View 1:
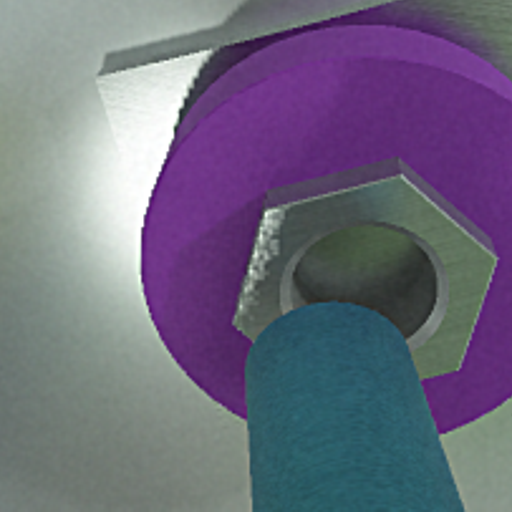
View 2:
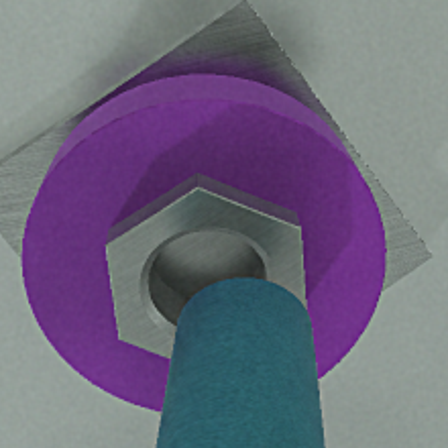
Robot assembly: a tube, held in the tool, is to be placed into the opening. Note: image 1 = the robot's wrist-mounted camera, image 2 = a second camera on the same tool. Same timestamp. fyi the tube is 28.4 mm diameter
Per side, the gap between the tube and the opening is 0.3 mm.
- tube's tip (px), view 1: (328,371)
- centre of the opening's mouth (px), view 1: (364,295)
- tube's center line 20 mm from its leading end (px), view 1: (341,436)
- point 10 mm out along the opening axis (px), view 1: (367,319)
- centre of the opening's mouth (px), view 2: (208,287)
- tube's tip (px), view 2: (244,334)
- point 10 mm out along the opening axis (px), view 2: (209,306)
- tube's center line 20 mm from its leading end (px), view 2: (242,387)
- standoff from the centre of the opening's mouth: 28.3 mm
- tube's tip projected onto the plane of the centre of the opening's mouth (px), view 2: (236,276)
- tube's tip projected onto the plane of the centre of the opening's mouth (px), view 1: (327,297)
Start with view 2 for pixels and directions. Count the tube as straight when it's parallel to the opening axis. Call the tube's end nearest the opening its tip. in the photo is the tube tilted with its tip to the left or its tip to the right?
right
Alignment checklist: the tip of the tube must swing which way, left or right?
left
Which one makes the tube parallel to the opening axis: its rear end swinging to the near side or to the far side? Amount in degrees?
1 deg to the near side
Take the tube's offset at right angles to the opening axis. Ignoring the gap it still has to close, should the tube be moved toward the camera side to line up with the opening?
No
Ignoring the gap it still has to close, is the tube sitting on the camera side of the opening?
Yes
